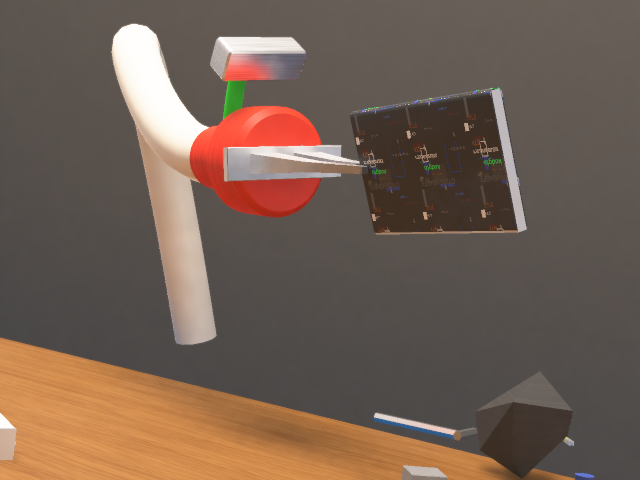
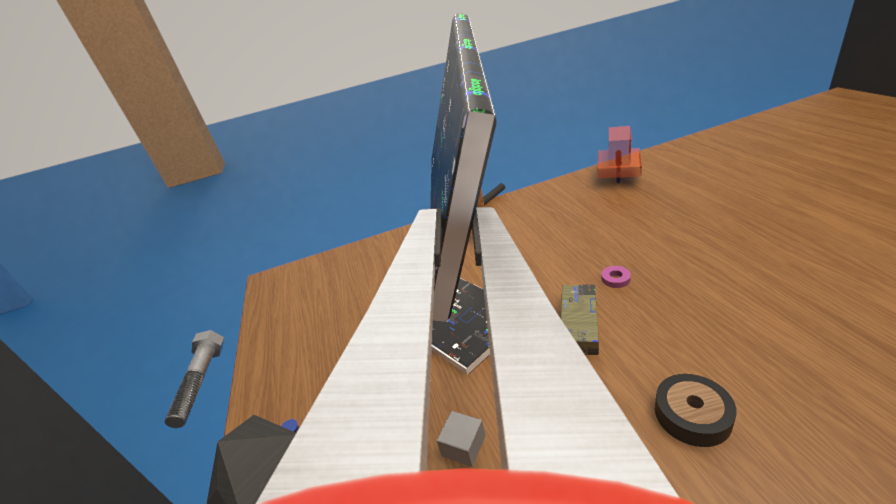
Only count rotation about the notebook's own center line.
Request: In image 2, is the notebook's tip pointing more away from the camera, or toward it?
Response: Away
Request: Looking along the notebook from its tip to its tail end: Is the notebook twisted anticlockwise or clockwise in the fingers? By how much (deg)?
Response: Anticlockwise, 11°
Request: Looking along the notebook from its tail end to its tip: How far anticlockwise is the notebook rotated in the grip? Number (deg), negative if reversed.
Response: -11
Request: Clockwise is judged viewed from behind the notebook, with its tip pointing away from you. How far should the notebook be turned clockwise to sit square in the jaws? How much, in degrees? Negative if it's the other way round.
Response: -11
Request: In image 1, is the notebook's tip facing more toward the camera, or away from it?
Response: Toward
